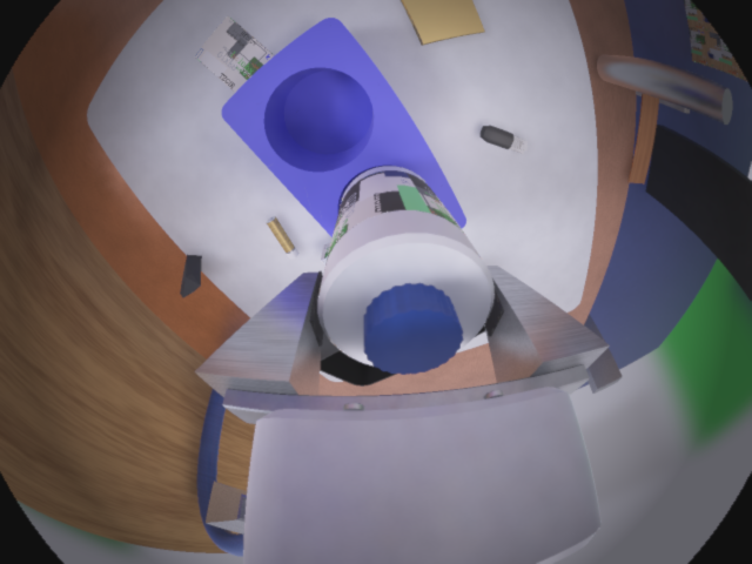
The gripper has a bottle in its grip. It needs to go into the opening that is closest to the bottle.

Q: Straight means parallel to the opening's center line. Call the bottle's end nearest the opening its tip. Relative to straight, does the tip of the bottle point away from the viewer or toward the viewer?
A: away
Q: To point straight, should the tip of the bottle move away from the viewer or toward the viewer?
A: toward
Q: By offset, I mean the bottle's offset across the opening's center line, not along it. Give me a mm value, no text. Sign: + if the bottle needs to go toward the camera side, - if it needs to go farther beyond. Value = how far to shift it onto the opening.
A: -2
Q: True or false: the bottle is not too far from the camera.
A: True
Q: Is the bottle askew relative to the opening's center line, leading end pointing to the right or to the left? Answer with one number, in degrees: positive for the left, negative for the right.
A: 1
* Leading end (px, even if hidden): [388, 212]
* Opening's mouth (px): [386, 211]
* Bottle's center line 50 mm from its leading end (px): [396, 250]
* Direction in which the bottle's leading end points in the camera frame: [-0.03, -0.59, 0.81]
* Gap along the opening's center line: 6 mm
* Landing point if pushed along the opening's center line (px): [387, 208]
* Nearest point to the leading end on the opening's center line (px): [386, 215]
